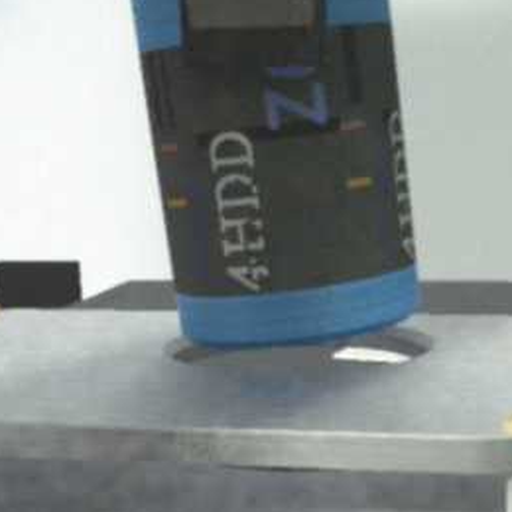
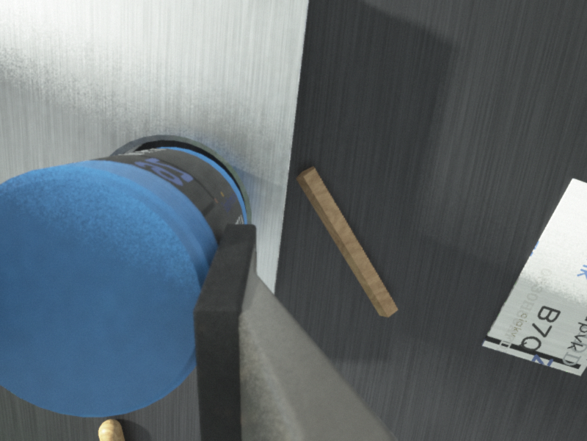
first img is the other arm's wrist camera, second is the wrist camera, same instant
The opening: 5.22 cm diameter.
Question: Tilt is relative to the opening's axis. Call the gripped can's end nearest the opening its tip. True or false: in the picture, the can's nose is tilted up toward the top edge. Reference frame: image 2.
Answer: False

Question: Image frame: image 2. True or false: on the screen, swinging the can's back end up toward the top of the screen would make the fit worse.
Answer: True

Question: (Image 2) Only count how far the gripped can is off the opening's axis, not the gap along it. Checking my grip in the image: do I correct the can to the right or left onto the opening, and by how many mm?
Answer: Left, 2.1 mm

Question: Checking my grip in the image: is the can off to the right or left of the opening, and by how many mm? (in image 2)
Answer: Right, 2.1 mm

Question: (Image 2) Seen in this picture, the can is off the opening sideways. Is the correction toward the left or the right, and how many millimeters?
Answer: Toward the left, 2.1 mm
